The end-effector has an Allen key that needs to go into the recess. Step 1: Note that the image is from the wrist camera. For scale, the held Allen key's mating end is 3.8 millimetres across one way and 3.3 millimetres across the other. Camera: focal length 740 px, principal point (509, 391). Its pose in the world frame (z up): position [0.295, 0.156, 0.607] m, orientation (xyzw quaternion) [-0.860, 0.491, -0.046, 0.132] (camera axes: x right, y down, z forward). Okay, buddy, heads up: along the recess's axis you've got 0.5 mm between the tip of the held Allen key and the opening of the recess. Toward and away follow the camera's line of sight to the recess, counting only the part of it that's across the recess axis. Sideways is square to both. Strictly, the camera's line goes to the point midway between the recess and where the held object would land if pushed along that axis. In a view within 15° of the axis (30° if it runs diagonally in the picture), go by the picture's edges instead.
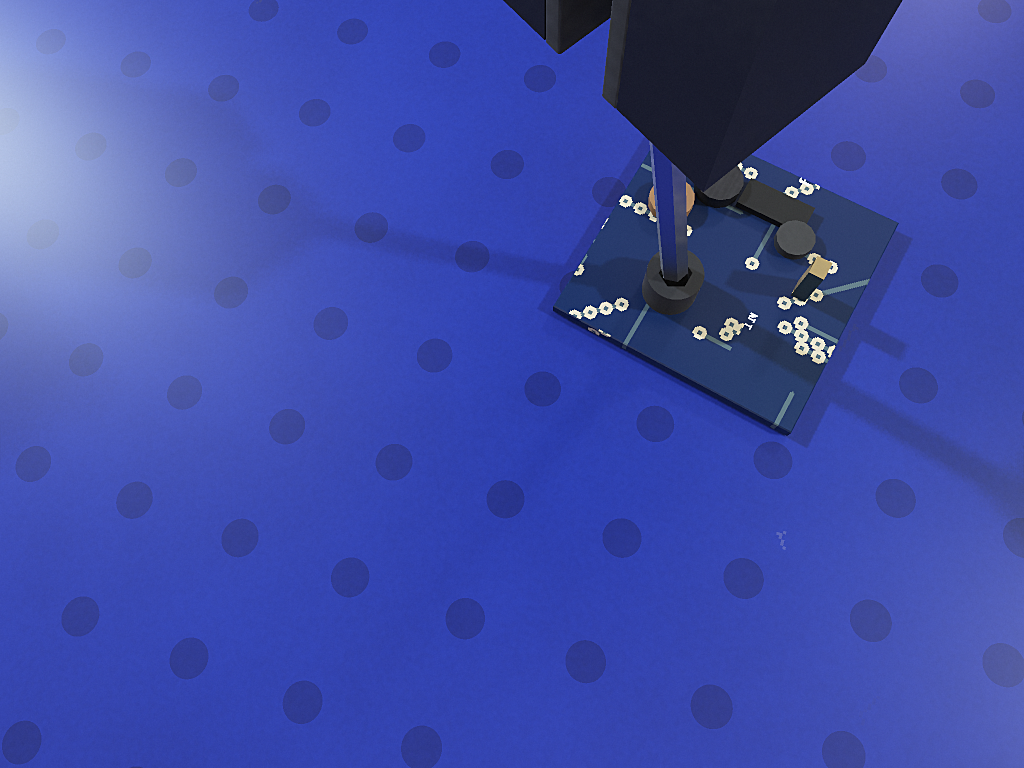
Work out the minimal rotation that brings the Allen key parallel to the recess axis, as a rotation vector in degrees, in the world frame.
[12, 1, 0]

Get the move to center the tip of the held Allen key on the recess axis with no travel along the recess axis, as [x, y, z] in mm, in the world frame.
[0.0, -0.3, 0.0]

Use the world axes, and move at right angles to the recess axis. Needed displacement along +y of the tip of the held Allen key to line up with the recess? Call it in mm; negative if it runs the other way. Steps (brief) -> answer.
Move right ≈ 0.3 mm, along [0.14, -0.99, 0.00]
Move to the far side ≈ 0.0 mm, along [0.99, 0.14, 0.00]
y: 0.3 × -0.99 + 0.0 × 0.14 = -0.3 mm
Answer: -0.3

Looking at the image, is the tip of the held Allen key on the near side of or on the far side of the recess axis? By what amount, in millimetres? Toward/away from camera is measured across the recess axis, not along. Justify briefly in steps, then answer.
Tip at (674, 270), recess at (675, 273)
Gap along the axis ≈ 0.5 mm
Pushed straight in, it lands at (673, 272)
Its miss has a component of 0.1 px to the far side
Scale that way ≈ 6.63 px/mm
Offset = 0.1 / 6.63 = 0.0 mm
Answer: 0.0 mm

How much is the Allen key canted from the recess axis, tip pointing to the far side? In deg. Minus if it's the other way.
-1

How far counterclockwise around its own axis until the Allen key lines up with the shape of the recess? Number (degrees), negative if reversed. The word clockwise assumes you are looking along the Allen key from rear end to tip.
20

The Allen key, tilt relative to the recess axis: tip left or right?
Right

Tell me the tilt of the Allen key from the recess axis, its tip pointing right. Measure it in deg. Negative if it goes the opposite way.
12

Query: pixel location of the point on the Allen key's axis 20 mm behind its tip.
(669, 182)

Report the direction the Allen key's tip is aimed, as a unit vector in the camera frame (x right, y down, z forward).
[0.23, 0.36, 0.91]

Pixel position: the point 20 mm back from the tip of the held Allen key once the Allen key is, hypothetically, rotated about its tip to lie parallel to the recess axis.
(703, 194)
